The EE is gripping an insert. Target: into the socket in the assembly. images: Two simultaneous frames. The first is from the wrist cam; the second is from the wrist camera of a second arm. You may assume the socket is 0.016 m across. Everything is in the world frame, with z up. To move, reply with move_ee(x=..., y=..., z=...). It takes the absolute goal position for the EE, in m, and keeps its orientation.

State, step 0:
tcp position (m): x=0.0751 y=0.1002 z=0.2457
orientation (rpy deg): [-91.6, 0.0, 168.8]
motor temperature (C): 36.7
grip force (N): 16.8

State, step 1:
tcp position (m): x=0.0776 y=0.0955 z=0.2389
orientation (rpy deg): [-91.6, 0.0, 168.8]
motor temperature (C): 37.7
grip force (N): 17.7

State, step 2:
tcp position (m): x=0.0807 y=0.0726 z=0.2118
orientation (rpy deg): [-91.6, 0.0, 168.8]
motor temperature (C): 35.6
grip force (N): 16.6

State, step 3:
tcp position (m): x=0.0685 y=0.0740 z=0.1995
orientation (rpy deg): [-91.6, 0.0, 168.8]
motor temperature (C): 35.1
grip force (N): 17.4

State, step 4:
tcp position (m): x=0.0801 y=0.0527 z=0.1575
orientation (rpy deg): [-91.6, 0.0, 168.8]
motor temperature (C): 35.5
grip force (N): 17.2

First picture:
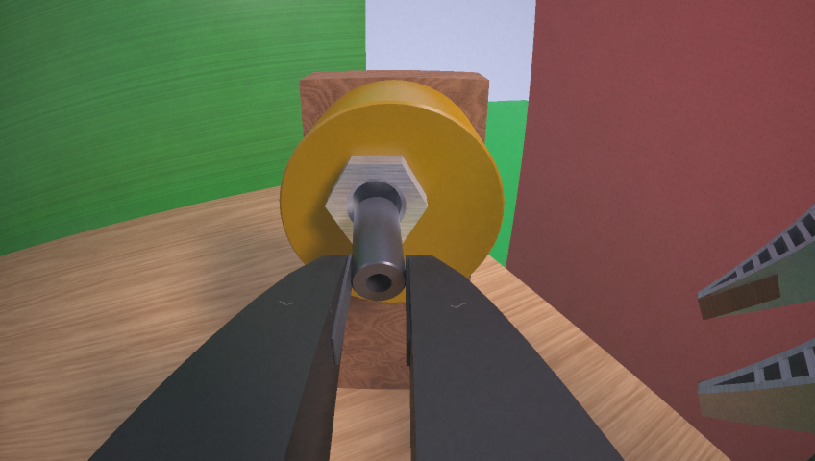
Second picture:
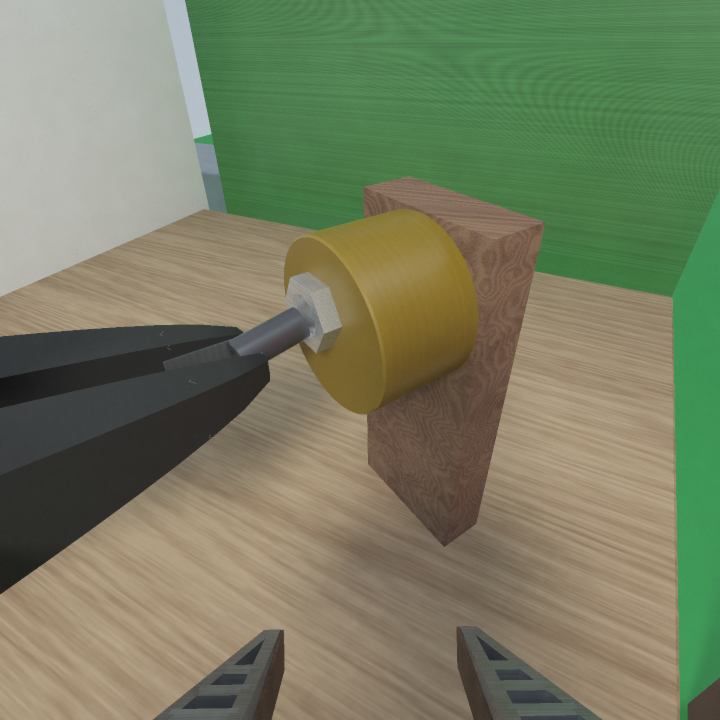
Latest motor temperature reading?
35.5 C

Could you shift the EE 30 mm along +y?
move_ee(x=0.0801, y=0.0827, z=0.1575)

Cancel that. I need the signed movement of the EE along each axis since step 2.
x=-0.0006 y=-0.0199 z=-0.0543
